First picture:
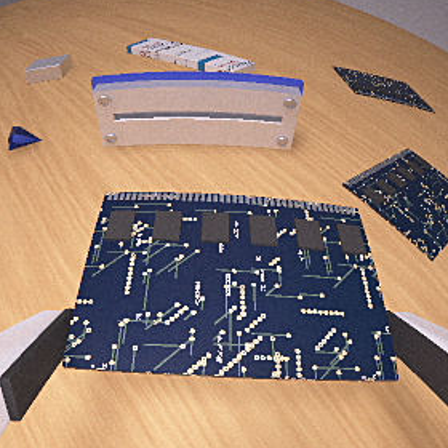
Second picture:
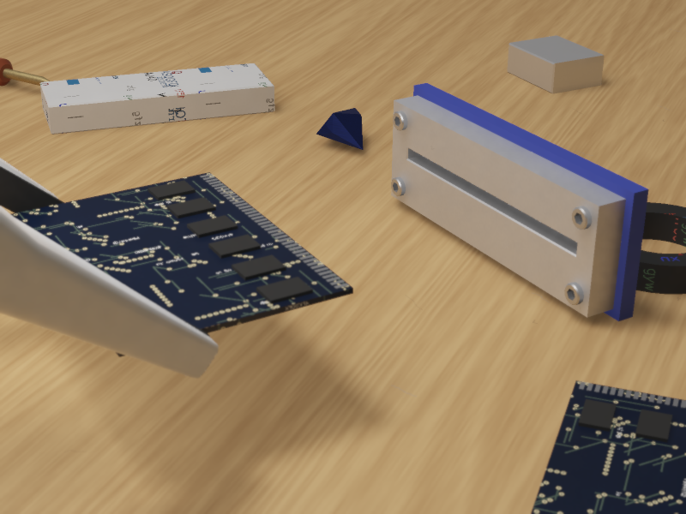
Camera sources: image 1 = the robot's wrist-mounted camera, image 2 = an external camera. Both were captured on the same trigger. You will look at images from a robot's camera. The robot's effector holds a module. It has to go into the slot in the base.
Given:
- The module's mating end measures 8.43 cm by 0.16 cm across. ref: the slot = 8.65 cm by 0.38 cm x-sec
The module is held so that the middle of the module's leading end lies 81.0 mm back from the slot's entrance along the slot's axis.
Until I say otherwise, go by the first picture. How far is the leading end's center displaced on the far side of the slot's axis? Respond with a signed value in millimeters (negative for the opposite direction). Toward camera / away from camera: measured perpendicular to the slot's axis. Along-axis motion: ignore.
-13.0

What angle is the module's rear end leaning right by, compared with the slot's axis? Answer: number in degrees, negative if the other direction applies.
-2

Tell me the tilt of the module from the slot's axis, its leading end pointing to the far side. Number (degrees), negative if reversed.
0

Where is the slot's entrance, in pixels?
(198, 115)

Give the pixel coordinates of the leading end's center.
(234, 196)

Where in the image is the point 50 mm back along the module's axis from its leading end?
(238, 336)

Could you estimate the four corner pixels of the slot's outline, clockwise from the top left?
(113, 114), (283, 117), (281, 123), (114, 120)

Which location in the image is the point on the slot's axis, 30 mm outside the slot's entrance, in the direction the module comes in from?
(197, 145)

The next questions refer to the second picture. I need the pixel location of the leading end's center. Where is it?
(275, 226)

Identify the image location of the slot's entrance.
(484, 197)

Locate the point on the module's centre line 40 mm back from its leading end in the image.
(135, 260)

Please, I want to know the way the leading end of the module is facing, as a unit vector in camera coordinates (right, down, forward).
[0.87, -0.22, 0.45]

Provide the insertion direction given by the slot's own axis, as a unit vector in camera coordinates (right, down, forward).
[0.85, -0.22, 0.47]

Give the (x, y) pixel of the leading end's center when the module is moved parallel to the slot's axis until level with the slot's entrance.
(512, 169)

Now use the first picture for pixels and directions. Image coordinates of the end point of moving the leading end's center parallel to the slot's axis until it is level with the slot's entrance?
(224, 92)
